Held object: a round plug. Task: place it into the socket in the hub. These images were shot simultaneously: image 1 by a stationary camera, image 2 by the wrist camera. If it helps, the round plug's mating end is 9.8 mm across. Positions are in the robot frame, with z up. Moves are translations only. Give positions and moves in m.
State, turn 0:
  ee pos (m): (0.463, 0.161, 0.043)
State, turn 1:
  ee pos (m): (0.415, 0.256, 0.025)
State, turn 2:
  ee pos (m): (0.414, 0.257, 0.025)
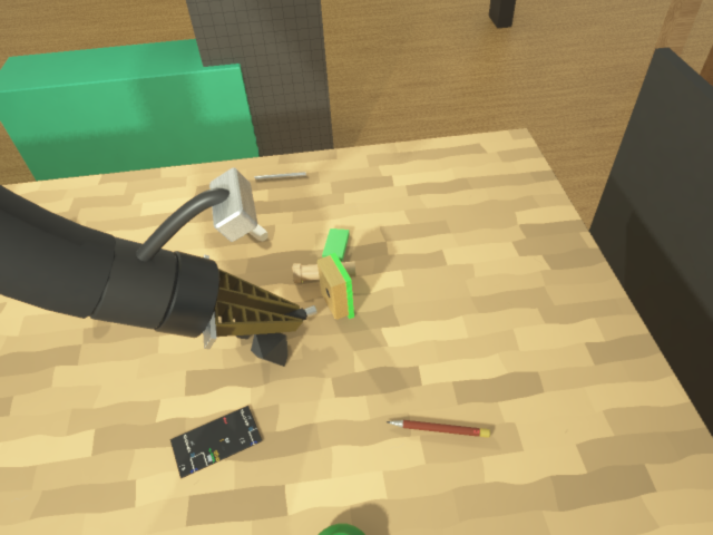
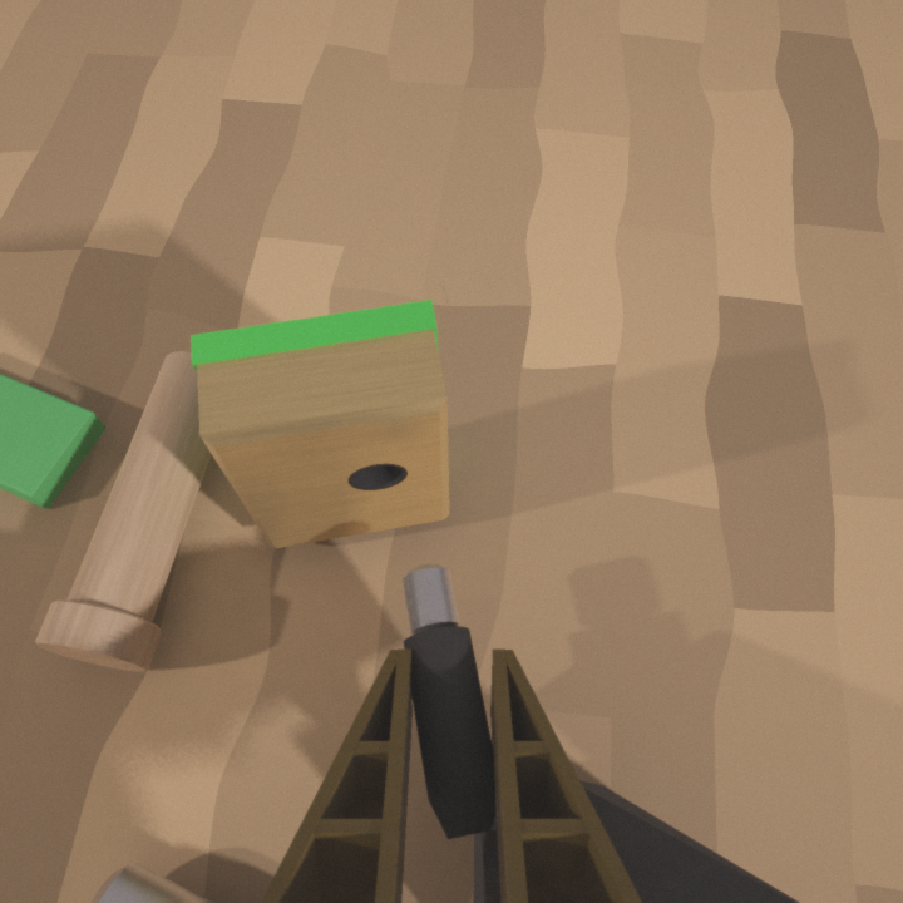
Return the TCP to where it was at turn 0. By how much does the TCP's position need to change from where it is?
(0.049, -0.096, 0.018)
